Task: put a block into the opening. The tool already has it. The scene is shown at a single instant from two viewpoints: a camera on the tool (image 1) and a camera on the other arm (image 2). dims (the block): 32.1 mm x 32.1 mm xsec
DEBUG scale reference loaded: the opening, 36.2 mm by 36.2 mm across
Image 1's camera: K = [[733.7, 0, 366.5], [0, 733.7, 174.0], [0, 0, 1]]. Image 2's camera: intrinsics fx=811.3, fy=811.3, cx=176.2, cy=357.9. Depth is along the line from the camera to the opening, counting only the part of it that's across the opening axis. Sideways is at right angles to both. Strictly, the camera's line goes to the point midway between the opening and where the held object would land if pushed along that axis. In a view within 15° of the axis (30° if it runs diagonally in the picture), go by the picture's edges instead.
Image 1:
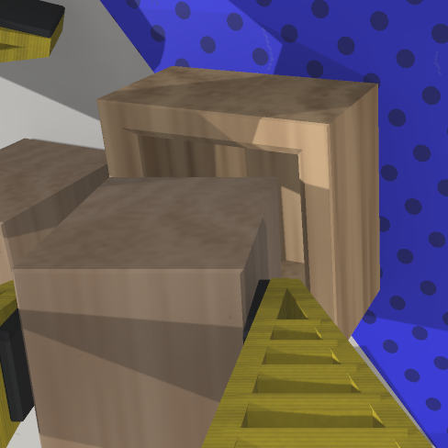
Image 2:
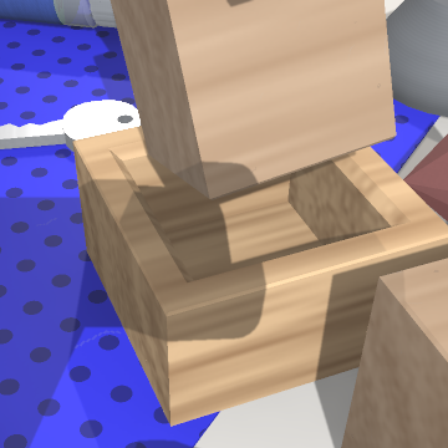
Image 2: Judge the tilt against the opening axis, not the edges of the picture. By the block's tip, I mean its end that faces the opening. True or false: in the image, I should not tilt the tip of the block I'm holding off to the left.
False
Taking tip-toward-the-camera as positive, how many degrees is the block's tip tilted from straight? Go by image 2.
15 degrees
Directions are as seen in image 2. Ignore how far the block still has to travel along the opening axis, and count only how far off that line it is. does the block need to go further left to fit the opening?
yes
